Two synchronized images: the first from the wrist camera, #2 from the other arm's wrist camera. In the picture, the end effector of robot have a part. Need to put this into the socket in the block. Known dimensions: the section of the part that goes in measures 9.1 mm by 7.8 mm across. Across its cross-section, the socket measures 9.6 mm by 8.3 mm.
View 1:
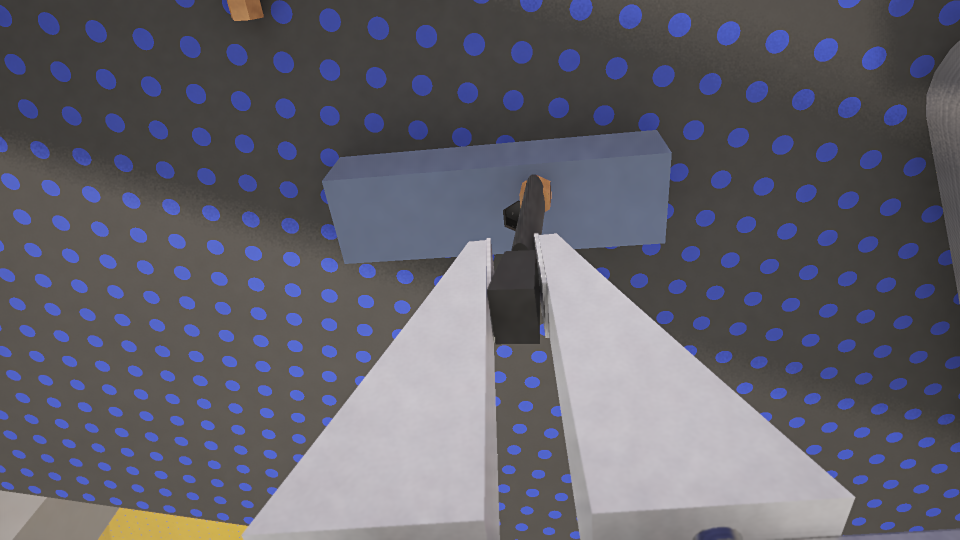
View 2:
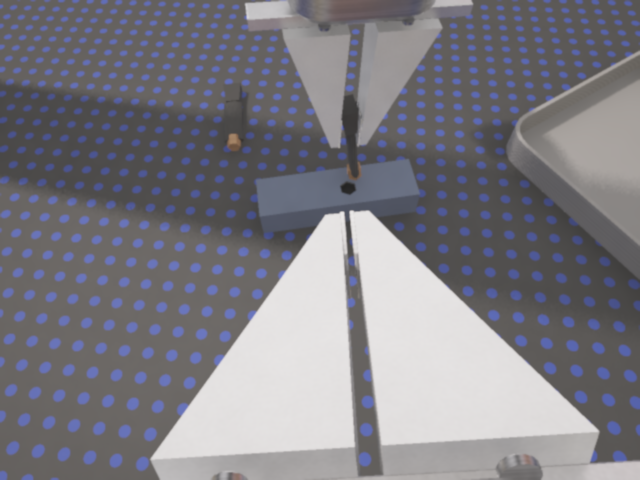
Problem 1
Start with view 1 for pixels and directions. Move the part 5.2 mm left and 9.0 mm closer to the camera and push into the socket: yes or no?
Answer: No. That move goes the wrong way. Tilt the part's rear end 6° right, pivoting on its leading end. Shift the part 5.2 mm left and 9.0 mm farther from the camera. Then guide it straight in.
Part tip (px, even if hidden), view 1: (537, 188)
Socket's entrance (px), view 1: (519, 217)
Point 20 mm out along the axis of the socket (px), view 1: (519, 251)
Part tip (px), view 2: (354, 175)
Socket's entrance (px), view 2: (348, 187)
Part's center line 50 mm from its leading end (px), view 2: (348, 118)
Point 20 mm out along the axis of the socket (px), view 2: (349, 167)
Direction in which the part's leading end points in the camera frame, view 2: [0.13, 0.48, 0.87]
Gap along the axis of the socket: 0.5 mm
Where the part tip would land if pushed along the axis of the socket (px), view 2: (354, 175)
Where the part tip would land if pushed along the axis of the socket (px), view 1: (537, 188)
